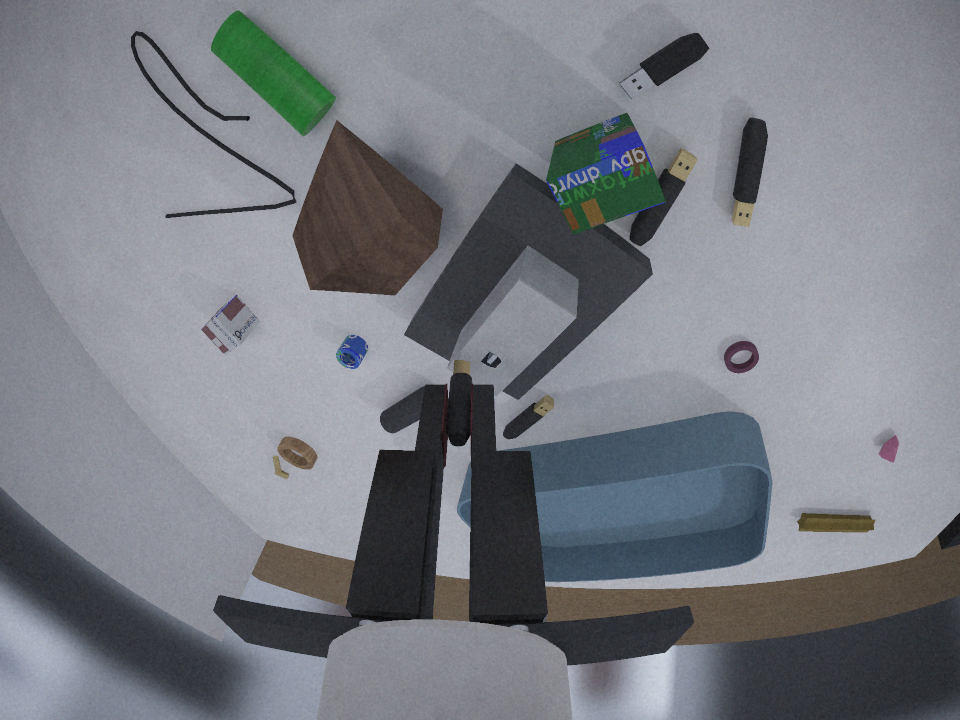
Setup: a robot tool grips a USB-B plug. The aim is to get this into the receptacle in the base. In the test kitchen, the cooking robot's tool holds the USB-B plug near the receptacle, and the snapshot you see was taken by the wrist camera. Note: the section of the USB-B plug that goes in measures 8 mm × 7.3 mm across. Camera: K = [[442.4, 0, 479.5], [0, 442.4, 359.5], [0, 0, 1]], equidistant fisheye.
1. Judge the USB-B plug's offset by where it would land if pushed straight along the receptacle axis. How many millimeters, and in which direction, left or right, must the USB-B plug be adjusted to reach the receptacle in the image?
12.5 mm, right
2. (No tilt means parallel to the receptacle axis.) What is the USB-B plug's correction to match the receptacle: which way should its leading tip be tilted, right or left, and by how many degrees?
Right, 9 degrees
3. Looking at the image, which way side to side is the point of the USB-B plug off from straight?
Left
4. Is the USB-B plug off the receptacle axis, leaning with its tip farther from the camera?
yes
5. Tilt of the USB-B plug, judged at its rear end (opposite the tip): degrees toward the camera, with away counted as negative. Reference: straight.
12°
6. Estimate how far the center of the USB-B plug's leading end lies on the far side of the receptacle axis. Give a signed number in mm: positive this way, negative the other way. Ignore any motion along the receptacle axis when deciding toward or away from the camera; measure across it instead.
+5.8
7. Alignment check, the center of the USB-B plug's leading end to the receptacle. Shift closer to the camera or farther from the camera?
closer
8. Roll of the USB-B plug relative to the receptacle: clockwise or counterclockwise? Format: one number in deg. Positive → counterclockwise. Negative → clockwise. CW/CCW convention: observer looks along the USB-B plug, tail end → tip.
+31
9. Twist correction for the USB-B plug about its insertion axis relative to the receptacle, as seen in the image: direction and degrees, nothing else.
clockwise 31°
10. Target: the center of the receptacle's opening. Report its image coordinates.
(491,360)
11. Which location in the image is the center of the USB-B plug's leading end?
(462,366)
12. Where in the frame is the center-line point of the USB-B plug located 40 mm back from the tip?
(459,423)
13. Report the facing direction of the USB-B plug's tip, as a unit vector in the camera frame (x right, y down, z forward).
[0.00, -0.55, 0.83]
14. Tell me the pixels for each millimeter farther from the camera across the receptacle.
1.5
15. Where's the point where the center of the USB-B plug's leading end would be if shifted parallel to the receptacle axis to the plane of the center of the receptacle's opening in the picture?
(464,361)
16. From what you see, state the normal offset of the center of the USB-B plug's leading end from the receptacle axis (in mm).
13.8 mm
